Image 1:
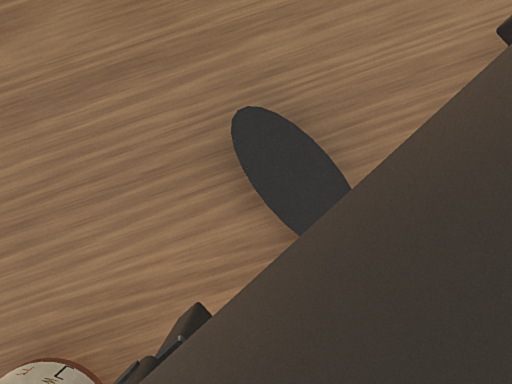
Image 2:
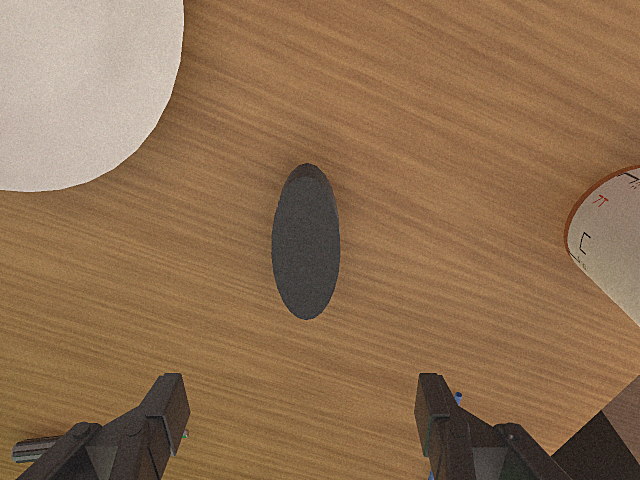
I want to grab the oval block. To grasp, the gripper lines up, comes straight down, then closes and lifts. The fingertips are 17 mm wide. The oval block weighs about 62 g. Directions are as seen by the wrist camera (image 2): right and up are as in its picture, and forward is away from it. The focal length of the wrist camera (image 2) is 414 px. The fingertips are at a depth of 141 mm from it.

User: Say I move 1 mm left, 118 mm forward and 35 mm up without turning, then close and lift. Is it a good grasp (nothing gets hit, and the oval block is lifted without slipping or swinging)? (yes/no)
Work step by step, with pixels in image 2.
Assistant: Open fingertips: [244, 267] and [369, 267]
Their height above the table: 10 mm
Way in: clear.
The fingers overlap it by 13 mm from their tips.
Width at the pads: 38 mm
Once gripped, the pads press on it head-on.
Weight: about 62 g
Center of mass: [306, 245], 17 mm horizontally from the middle of where it's gripped
The pads can hold that.
Answer: yes
